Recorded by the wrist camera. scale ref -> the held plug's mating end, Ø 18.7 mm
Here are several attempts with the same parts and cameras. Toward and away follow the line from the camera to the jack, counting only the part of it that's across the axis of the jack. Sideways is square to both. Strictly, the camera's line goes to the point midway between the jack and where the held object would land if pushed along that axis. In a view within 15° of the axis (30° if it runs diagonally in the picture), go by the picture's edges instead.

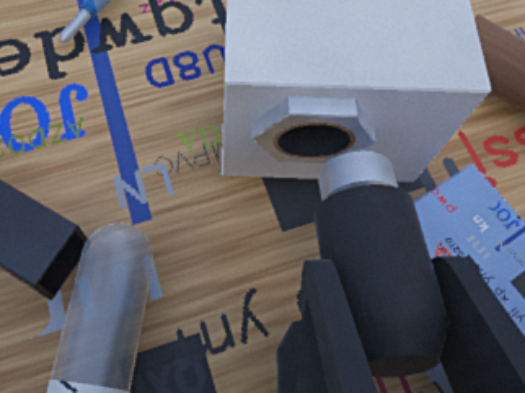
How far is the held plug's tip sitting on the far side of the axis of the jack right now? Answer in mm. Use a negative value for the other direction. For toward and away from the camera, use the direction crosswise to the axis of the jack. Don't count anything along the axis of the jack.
2.5
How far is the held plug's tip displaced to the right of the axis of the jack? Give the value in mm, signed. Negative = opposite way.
9.5
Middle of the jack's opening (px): [313, 141]
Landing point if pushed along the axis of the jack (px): [350, 143]

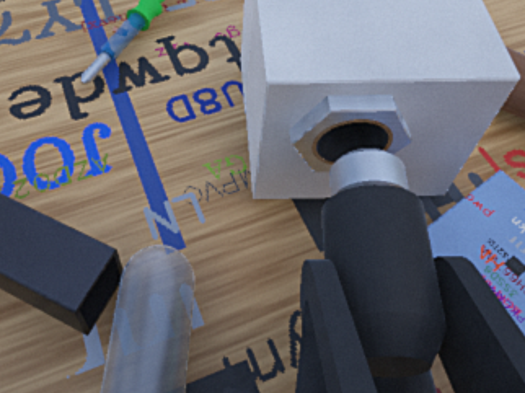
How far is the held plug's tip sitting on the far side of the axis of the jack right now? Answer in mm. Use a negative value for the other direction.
-0.5
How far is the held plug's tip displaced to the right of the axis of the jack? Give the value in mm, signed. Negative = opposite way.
2.3
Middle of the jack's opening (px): [352, 143]
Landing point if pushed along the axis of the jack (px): [360, 140]

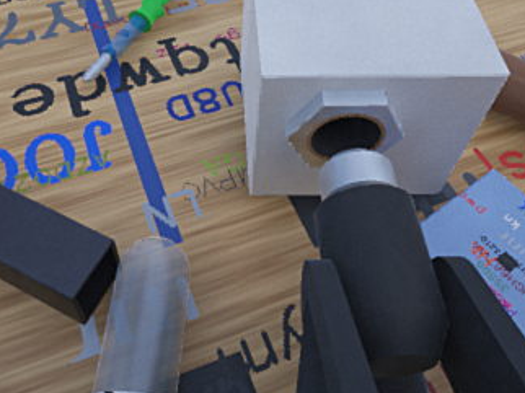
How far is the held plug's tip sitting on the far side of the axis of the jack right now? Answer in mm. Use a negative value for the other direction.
-2.2
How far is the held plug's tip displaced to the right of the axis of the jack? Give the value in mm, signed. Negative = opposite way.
0.5
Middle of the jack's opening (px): [345, 138]
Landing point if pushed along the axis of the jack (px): [346, 133]

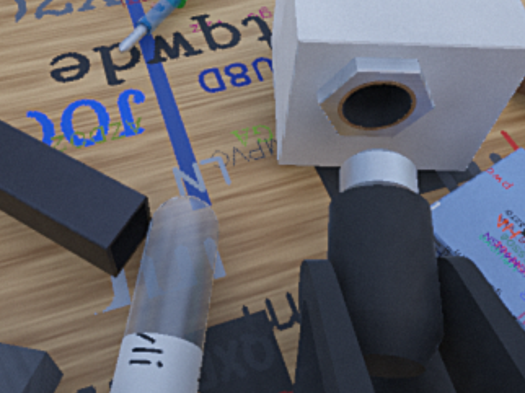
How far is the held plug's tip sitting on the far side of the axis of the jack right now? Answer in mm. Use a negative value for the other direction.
-0.9
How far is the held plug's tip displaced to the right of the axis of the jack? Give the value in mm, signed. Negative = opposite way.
-2.5
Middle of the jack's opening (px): [376, 106]
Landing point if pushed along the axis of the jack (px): [366, 106]

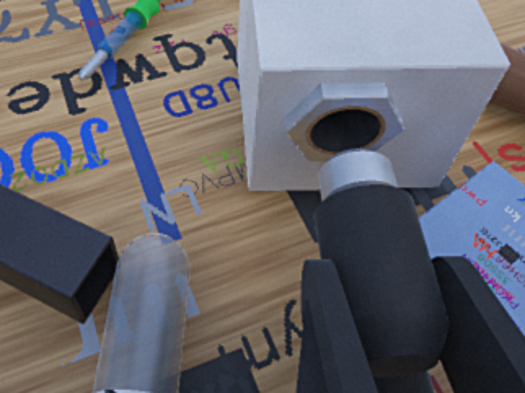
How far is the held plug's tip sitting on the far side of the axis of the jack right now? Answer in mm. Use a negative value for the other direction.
0.0
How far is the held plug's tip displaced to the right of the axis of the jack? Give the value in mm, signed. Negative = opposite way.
0.0
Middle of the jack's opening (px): [345, 131]
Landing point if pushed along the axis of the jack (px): [345, 131]

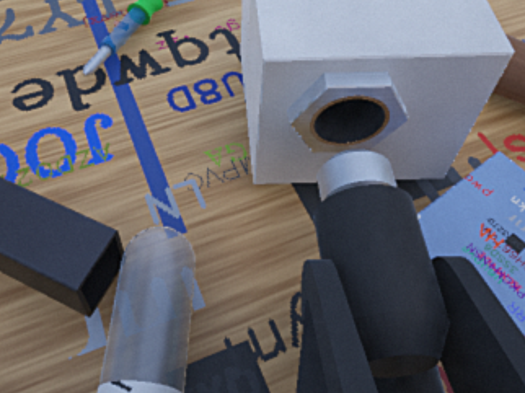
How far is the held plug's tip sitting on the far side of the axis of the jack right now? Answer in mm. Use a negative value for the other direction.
1.6
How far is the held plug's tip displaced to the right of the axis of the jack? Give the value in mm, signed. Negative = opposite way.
-1.9
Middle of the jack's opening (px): [349, 122]
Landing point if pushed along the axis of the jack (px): [343, 127]

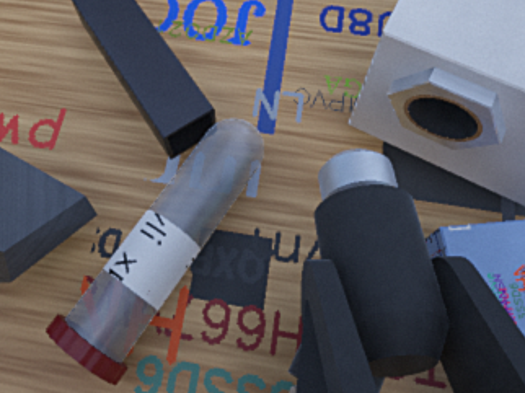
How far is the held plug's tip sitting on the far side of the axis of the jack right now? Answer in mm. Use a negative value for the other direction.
-6.5
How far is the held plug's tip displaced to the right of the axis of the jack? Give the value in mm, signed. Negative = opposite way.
-16.0
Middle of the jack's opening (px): [441, 118]
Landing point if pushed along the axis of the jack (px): [391, 84]

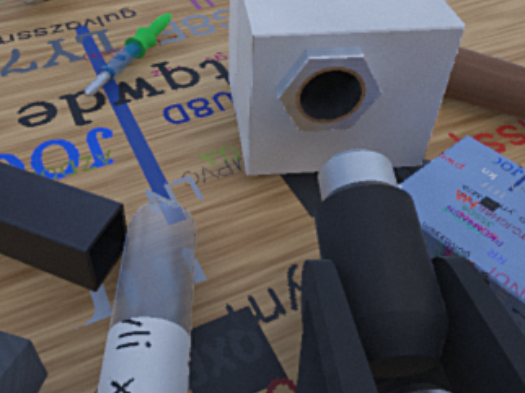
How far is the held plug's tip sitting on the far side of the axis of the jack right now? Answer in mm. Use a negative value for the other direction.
-2.3
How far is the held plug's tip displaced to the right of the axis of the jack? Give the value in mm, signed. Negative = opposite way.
-1.1
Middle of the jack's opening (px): [330, 96]
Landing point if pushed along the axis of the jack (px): [325, 92]
